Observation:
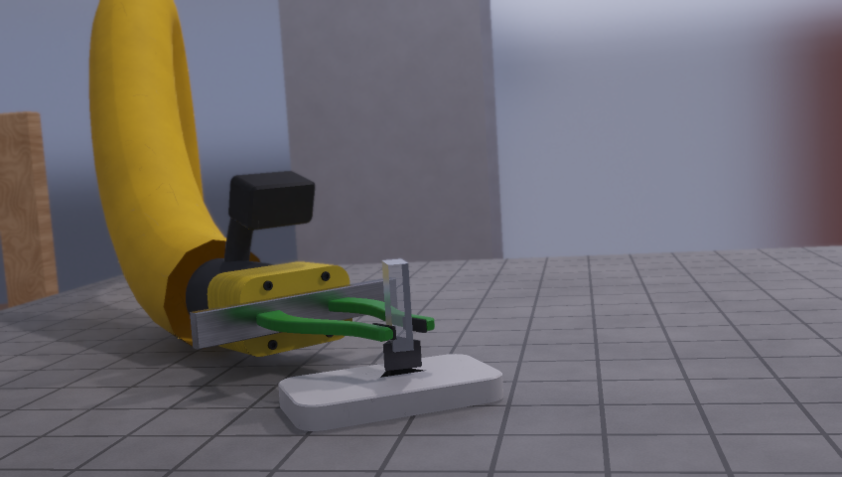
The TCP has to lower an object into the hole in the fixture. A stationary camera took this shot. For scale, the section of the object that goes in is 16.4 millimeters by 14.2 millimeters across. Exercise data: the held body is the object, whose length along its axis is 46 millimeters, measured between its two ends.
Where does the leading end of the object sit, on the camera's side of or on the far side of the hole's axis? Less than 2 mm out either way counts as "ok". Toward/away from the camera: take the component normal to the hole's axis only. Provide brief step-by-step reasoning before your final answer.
Lower end at [401, 366], hole at [399, 371]
Gap along the axis ≈ 2.8 mm
Pushed straight in, it lands at [401, 372]
Its miss has a component of 2.0 px towards the camera
Scale that way ≈ 0.56 px/mm
Offset = 2.0 / 0.56 = 3.6 mm
Answer: camera's side
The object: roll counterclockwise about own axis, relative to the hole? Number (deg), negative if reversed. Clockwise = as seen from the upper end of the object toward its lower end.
-9
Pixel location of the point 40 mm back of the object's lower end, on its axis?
[395, 276]
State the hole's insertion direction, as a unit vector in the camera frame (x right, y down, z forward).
[0.06, 0.99, 0.10]
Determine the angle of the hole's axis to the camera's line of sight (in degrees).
76°
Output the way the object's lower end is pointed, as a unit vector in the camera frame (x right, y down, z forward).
[0.06, 0.99, 0.10]
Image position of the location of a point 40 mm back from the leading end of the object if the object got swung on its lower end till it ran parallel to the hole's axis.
[395, 276]
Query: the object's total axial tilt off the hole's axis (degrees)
0°
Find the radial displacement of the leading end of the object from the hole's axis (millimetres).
3.8 mm
